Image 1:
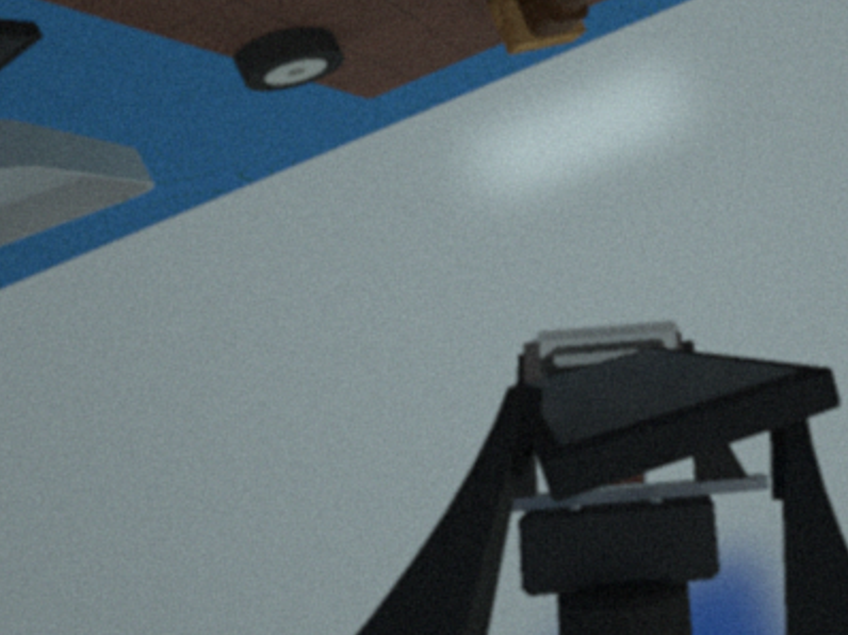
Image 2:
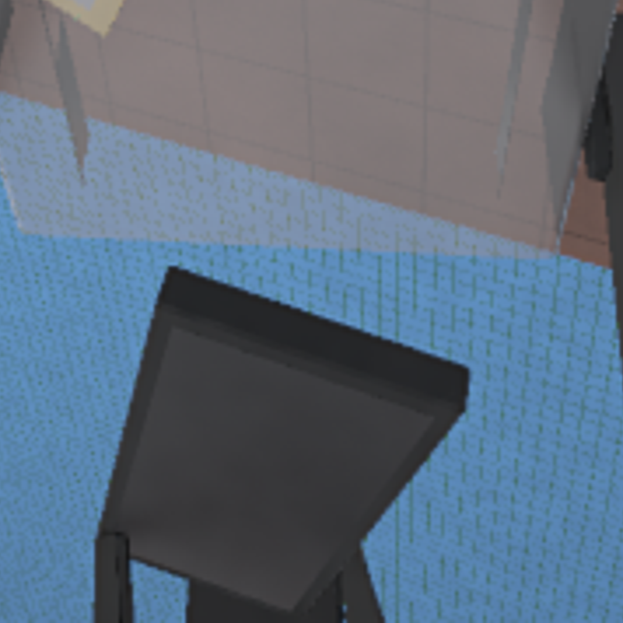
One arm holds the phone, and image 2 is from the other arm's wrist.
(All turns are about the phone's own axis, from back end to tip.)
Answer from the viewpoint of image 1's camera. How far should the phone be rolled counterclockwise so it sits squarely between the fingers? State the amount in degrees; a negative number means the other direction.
-18.3
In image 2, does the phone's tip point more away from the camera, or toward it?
Toward
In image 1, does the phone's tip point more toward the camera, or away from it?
Away
